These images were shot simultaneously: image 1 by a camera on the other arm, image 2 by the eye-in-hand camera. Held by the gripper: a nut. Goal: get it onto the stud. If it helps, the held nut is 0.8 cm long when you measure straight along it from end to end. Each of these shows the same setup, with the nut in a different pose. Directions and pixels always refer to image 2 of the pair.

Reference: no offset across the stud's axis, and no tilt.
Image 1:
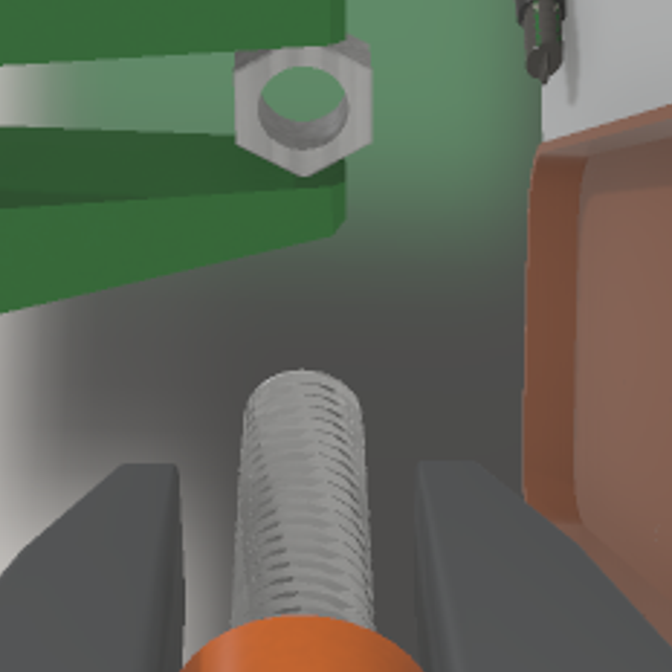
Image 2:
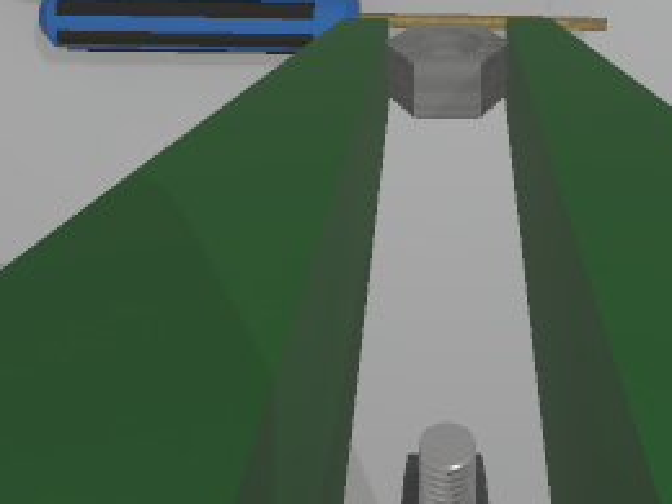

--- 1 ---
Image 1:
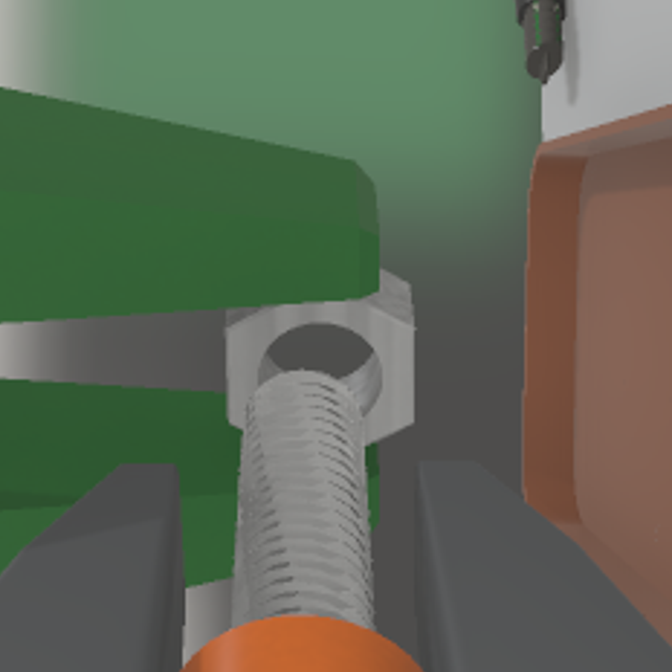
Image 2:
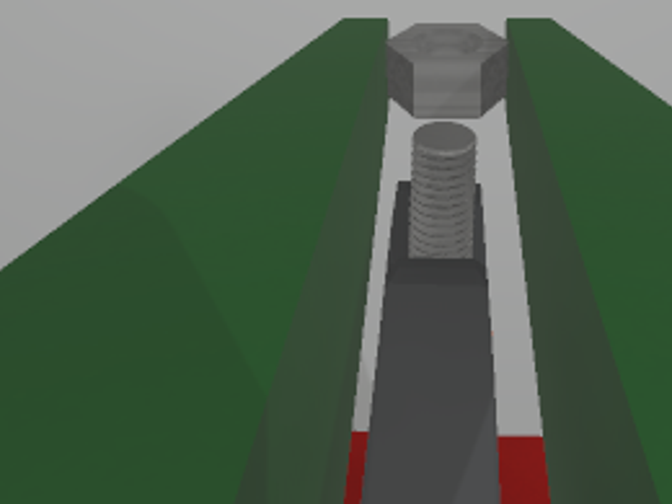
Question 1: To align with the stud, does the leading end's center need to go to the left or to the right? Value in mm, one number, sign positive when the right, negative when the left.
-0.1

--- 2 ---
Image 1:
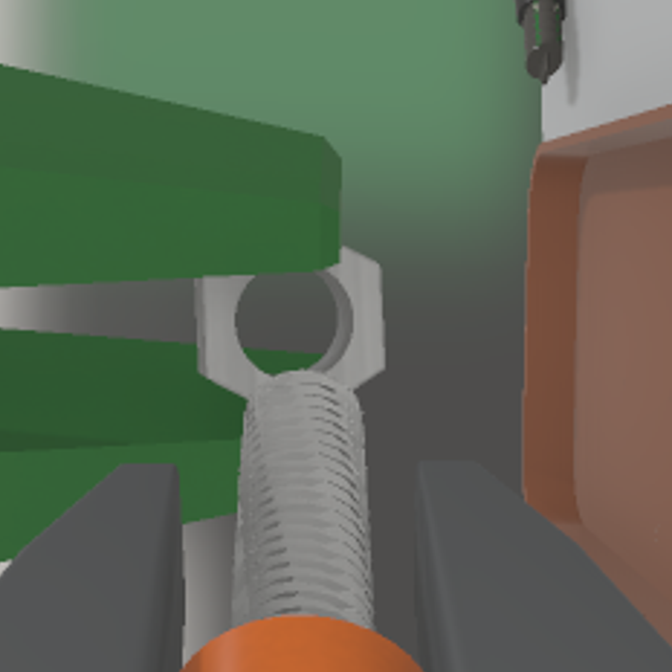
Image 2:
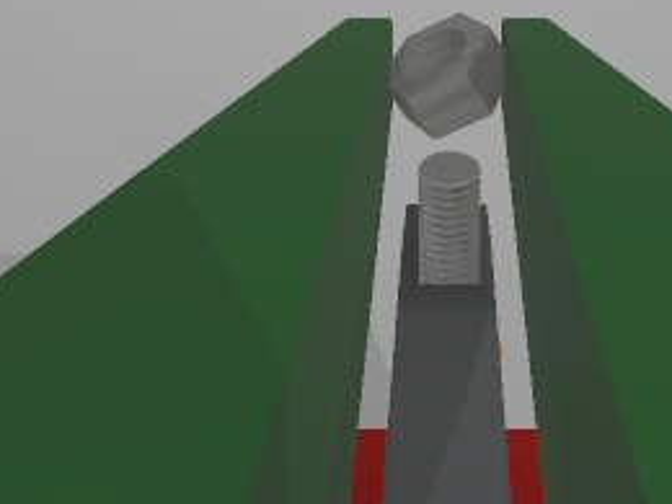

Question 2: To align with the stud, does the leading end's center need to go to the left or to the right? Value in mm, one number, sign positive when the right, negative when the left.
-1.7

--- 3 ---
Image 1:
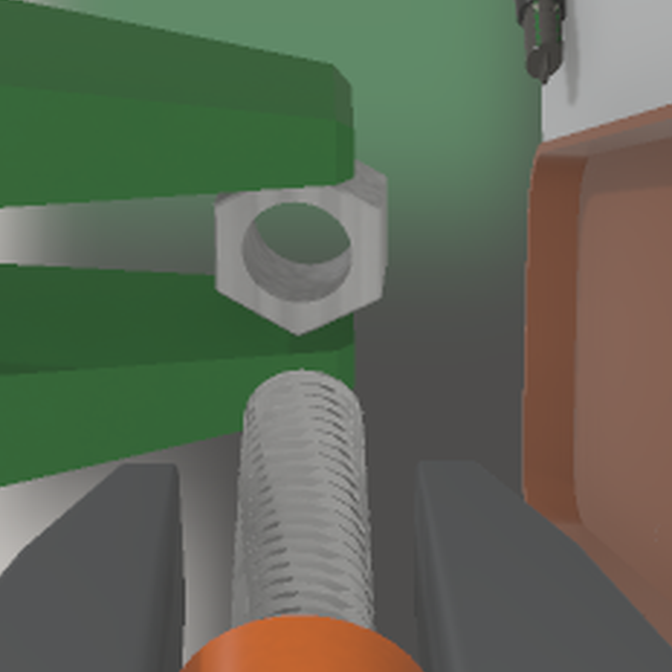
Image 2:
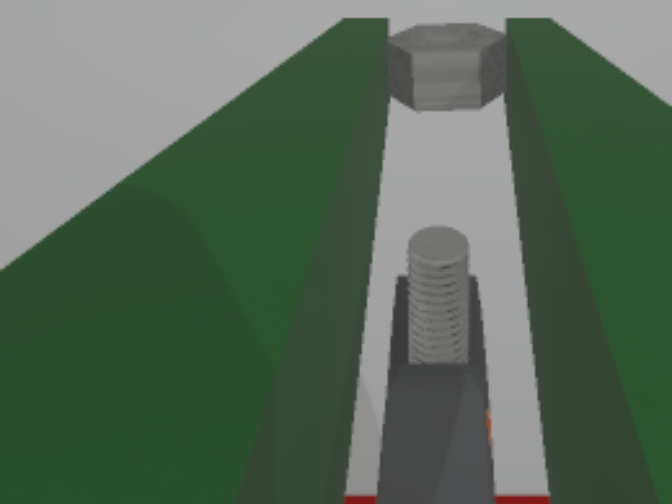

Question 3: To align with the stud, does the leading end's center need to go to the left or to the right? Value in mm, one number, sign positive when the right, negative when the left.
-1.5
